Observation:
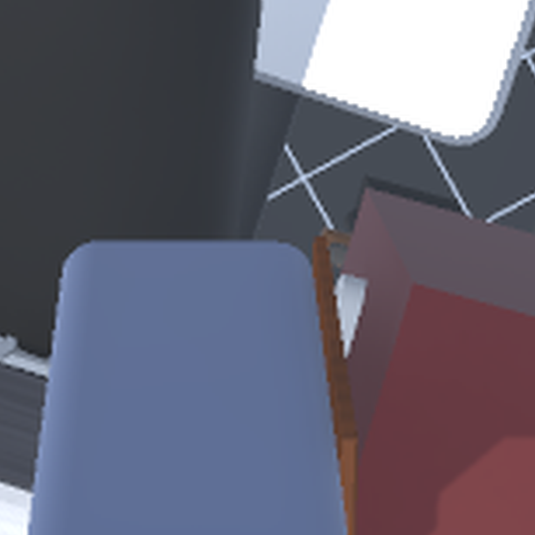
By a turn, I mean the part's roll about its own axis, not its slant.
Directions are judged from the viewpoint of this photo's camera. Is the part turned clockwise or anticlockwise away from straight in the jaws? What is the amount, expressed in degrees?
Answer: clockwise, 15 degrees
